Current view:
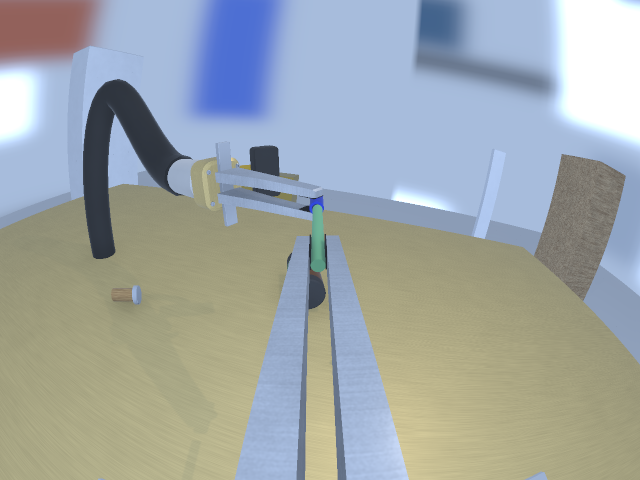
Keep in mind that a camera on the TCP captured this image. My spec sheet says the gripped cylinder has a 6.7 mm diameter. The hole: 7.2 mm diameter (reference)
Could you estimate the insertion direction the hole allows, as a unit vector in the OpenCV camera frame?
[-0.01, -0.43, 0.90]
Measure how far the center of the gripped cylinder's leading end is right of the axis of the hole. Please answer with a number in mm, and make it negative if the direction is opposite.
1
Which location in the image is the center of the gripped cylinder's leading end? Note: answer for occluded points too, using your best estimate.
(317, 209)
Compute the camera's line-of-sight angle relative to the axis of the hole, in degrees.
19 deg
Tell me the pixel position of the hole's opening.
(316, 208)
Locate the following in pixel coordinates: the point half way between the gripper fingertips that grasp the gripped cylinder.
(317, 244)
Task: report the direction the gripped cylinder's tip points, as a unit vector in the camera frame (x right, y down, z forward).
[-0.01, -0.43, 0.90]
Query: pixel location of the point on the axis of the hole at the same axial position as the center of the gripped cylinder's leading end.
(316, 212)
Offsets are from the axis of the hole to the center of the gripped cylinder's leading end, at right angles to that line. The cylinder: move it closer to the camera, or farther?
Farther
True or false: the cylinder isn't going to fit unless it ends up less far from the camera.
False
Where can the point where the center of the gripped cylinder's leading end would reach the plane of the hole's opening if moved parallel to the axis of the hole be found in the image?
(317, 205)
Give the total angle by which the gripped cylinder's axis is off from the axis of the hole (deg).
0 deg
